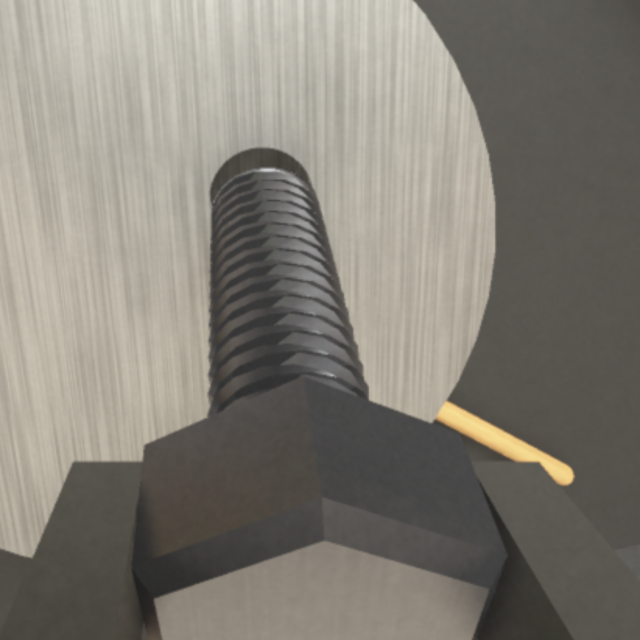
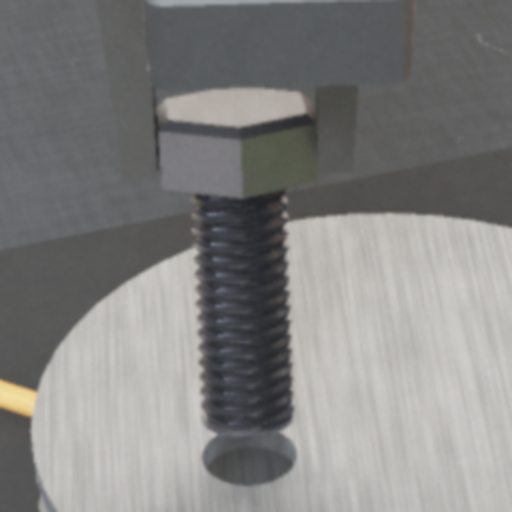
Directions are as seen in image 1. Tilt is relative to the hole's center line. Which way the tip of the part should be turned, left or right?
It should be turned to the left.

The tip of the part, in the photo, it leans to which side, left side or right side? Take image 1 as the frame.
right

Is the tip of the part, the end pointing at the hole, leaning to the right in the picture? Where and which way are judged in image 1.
Yes

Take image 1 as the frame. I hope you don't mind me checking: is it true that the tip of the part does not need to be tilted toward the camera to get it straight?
Yes
